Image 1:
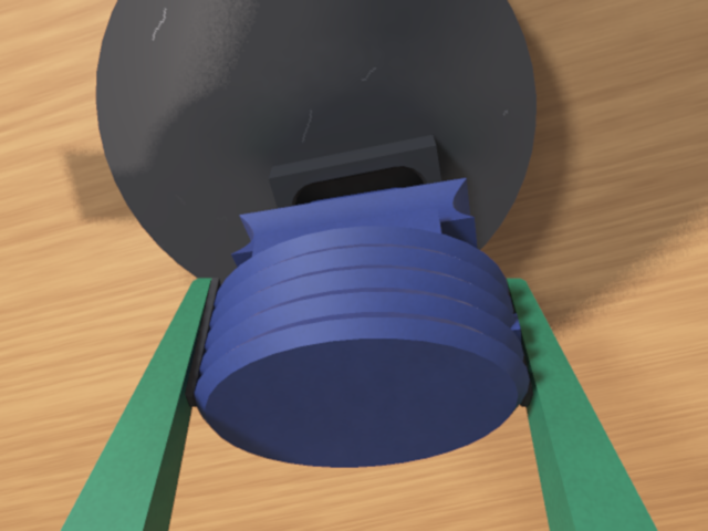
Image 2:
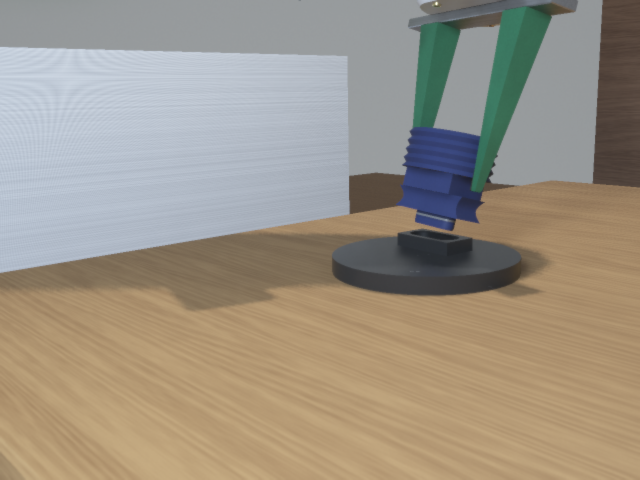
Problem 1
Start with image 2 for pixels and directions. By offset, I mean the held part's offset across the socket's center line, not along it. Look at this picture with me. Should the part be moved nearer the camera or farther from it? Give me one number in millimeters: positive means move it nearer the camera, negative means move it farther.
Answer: -0.6 mm
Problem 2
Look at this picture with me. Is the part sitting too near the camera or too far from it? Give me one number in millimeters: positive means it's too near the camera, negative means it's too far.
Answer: +0.6 mm
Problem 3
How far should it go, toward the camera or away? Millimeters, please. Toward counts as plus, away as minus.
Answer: -0.6 mm
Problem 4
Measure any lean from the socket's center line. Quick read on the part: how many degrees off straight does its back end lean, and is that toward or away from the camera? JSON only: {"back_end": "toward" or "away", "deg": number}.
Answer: {"back_end": "away", "deg": 8}
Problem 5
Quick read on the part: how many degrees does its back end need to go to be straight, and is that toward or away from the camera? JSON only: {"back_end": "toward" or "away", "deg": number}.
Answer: {"back_end": "toward", "deg": 8}
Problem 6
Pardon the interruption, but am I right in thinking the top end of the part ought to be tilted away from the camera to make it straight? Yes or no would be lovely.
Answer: No
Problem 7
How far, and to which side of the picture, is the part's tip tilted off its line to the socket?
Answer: 12° to the left
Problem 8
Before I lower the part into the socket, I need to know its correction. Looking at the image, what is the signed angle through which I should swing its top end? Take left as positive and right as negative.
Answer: 12°
